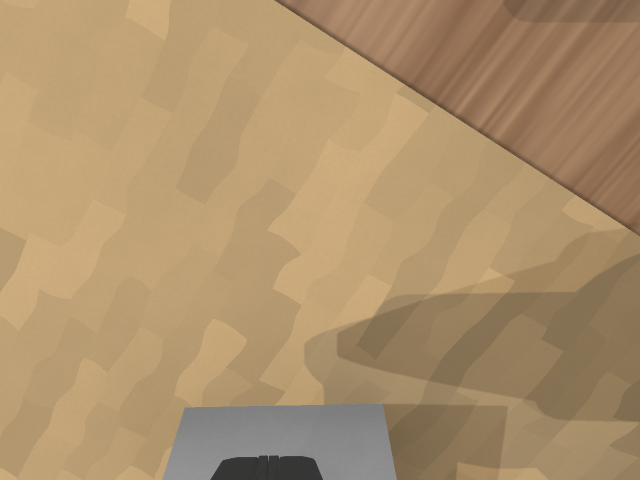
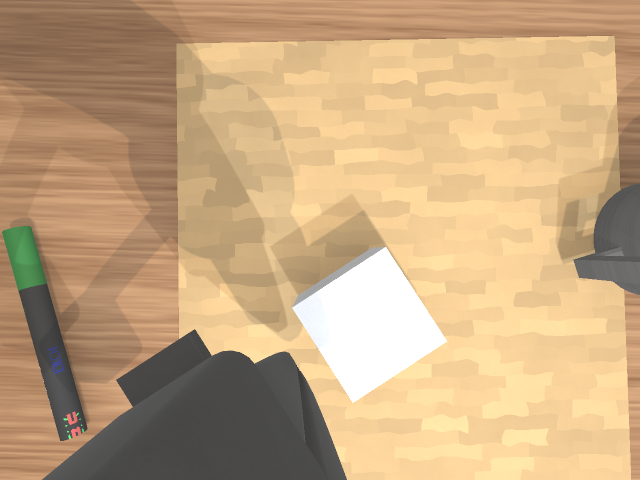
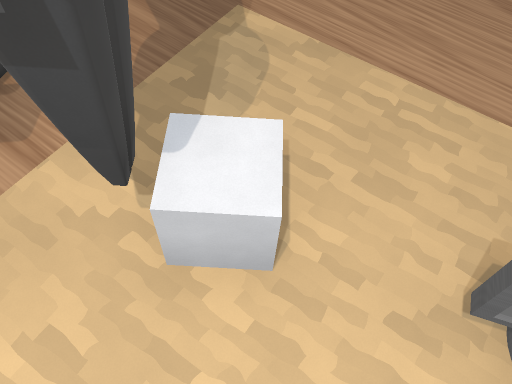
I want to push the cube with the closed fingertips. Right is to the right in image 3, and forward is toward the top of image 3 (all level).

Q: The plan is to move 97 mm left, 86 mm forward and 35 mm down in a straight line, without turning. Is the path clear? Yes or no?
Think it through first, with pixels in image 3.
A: Path of the gripper's tip: [124, 171] to [13, 97]
Height above the table: 46 mm to 12 mm
Nothing is in the way.
Answer: Yes
